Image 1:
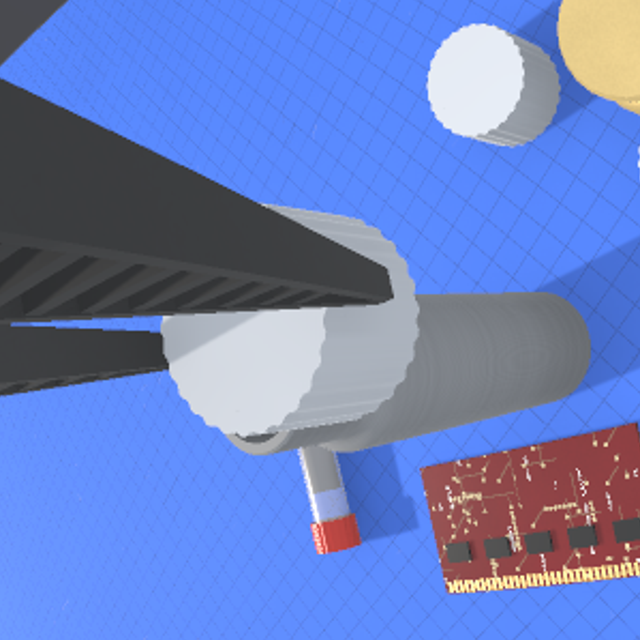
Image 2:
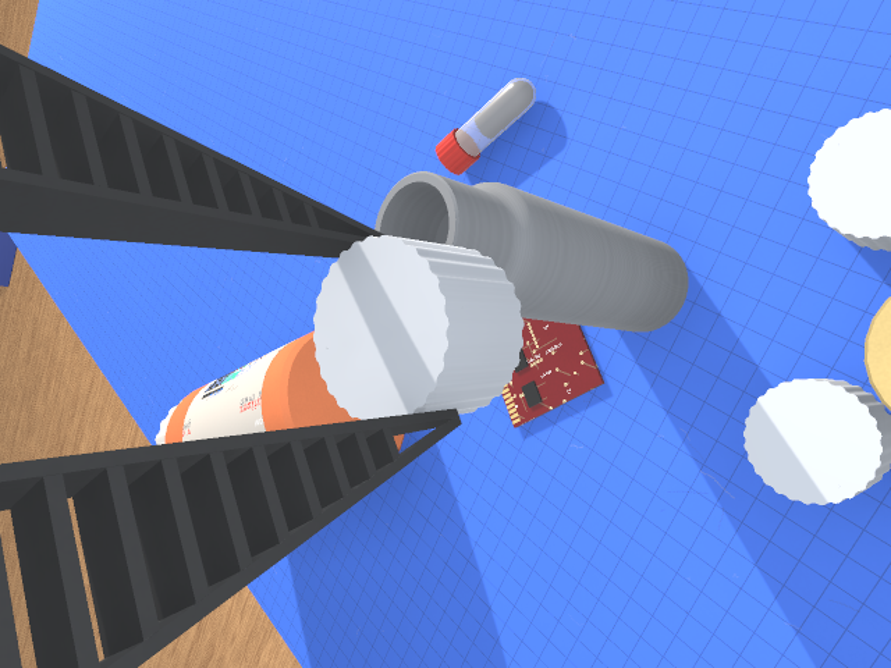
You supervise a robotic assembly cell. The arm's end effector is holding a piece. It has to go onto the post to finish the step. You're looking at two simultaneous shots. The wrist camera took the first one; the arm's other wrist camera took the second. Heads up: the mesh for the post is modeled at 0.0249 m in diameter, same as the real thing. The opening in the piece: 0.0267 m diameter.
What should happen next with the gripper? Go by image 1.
Swing the piece's rear end 4 deg away from the camera, pivoting on its leading end. Move the piece 9.4 mm down in the image and 25.3 mm away from the camera. Then push it straight on.
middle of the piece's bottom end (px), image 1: (332, 318)
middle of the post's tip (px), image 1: (249, 385)
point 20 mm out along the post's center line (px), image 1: (156, 396)
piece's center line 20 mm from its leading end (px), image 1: (237, 318)
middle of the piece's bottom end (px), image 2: (453, 330)
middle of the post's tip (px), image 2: (412, 230)
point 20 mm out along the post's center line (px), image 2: (336, 212)
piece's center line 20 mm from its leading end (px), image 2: (376, 330)
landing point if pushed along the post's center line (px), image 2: (469, 332)
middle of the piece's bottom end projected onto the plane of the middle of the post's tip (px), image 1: (353, 317)
